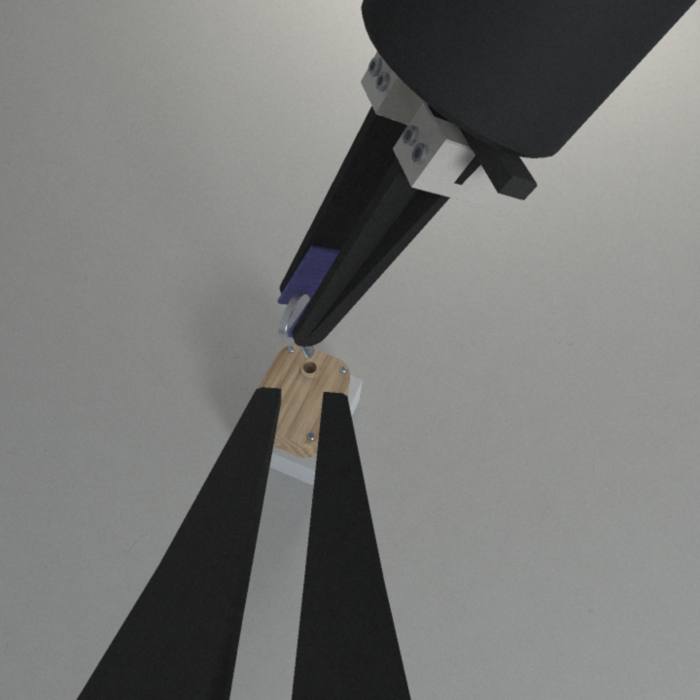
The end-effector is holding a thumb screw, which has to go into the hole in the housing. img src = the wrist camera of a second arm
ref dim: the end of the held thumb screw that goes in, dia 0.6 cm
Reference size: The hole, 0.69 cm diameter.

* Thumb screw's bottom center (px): (309, 353)
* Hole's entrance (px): (309, 367)
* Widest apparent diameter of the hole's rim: 14 px
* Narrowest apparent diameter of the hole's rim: 12 px
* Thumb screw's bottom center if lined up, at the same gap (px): (309, 355)
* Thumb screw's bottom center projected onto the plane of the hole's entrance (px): (309, 365)
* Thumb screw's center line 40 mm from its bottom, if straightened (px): (308, 305)

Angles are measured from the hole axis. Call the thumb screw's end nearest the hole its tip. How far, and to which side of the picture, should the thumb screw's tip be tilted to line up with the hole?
11° to the left
